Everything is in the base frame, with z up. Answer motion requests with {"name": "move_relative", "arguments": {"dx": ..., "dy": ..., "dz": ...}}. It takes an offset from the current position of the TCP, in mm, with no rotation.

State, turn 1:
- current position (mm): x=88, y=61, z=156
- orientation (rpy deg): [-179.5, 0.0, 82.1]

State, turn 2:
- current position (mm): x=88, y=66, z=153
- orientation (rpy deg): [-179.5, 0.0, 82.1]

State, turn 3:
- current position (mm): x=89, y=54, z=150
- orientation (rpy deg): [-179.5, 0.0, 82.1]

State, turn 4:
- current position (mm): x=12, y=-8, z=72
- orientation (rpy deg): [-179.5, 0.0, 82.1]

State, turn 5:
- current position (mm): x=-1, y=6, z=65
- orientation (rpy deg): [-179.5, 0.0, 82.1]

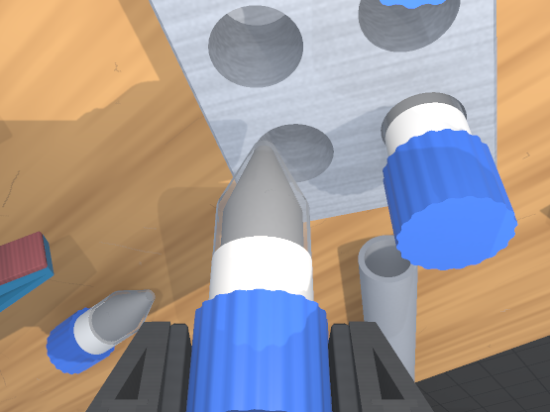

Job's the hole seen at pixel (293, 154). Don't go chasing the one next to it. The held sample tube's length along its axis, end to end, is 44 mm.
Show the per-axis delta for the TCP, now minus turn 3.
x=-90, y=-48, z=-85
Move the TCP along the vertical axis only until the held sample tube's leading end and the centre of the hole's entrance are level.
{"name": "move_relative", "arguments": {"dx": 0, "dy": 0, "dz": -9}}
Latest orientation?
[-179.5, 0.0, 82.1]
